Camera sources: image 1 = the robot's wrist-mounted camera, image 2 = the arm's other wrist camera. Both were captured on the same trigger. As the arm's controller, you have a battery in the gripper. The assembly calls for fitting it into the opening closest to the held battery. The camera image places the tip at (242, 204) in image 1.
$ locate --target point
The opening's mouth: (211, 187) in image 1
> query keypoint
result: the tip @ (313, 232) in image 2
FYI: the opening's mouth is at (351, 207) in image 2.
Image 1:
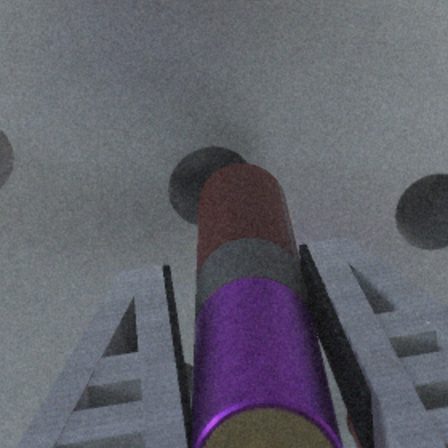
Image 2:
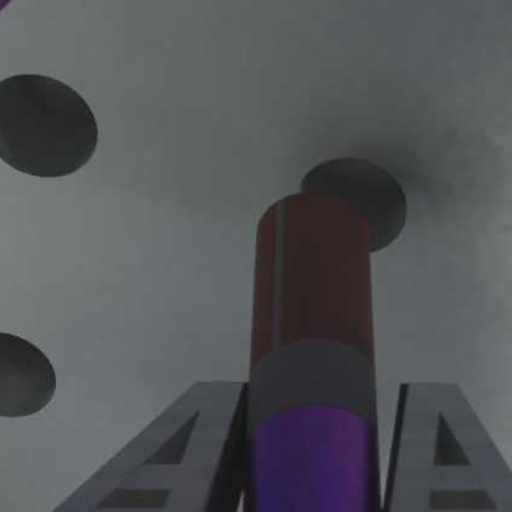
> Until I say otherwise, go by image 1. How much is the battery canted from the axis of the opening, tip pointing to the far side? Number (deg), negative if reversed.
+10
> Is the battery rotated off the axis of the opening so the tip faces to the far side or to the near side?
far side
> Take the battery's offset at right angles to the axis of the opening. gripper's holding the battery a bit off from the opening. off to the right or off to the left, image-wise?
to the right
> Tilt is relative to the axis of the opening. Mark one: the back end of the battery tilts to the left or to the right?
left
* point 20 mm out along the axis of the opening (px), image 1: (241, 289)
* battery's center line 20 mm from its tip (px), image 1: (250, 291)
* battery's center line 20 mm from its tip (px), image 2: (312, 383)
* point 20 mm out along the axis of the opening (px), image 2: (321, 322)
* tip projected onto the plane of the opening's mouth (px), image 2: (320, 206)
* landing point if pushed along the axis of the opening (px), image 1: (234, 183)
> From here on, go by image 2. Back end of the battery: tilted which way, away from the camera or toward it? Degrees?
Away from the camera, 6°
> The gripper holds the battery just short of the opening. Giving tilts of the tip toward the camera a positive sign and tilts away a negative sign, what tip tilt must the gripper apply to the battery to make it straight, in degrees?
-6°
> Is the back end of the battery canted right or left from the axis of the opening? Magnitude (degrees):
right, 10 degrees
